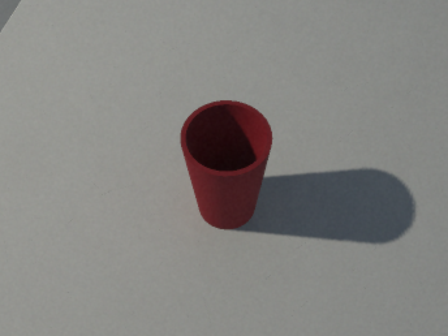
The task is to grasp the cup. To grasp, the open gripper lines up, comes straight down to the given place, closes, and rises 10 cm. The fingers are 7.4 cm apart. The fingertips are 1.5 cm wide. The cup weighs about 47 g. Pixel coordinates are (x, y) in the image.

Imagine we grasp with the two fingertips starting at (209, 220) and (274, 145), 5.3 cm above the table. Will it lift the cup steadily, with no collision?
Yes.
